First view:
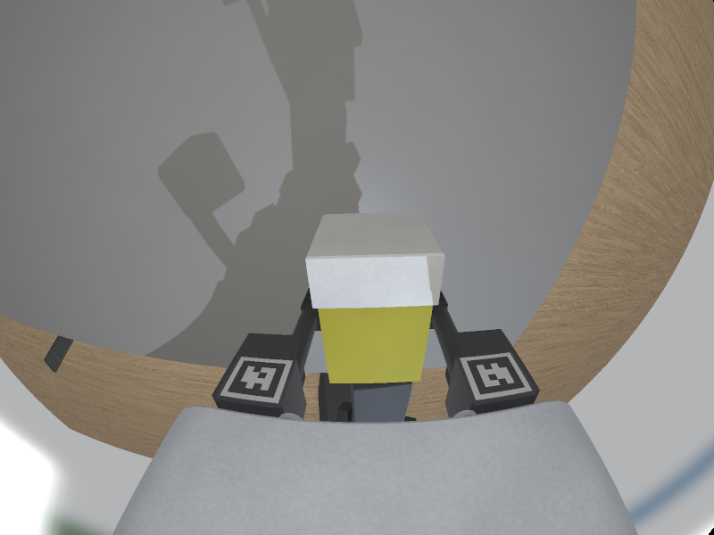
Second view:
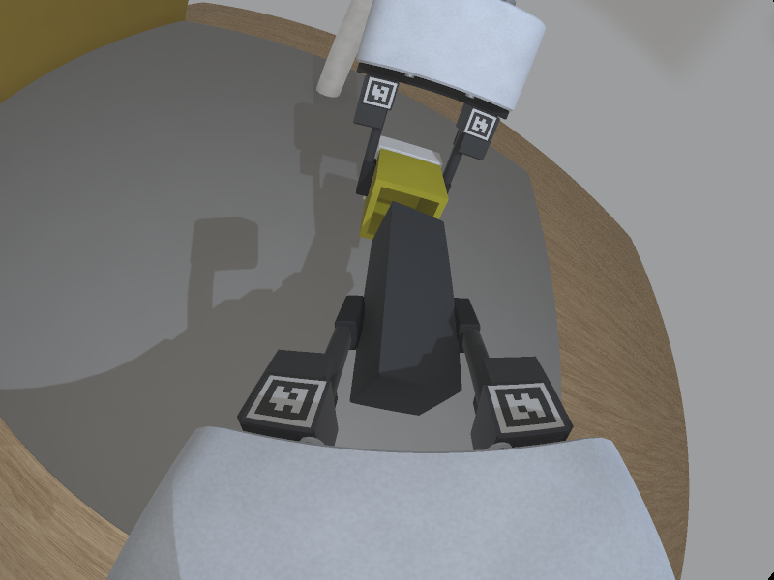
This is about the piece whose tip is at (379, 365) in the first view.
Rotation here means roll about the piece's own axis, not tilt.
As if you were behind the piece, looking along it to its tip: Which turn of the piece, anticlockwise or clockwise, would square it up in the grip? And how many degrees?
Anticlockwise, 25°
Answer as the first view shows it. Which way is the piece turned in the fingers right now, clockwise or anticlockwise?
Anticlockwise
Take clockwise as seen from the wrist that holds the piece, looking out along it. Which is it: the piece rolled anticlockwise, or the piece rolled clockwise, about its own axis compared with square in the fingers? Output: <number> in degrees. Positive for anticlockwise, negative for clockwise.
-25
